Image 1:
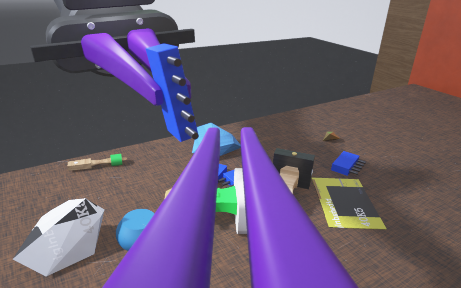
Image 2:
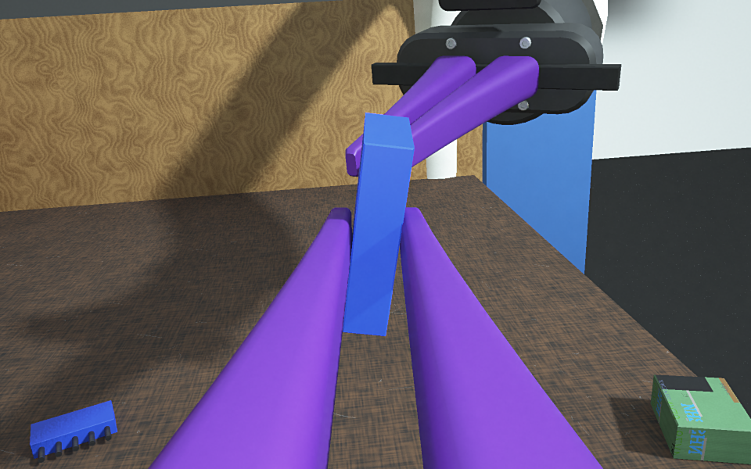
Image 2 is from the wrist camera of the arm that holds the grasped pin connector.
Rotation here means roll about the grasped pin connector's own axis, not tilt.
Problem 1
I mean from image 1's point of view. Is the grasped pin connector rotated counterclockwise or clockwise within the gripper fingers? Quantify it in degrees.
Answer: counterclockwise, 7°
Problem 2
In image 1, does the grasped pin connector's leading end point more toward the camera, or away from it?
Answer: toward
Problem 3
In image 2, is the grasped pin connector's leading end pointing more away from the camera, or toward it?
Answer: away
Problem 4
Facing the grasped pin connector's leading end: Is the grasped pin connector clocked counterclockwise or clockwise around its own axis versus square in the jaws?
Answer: counterclockwise
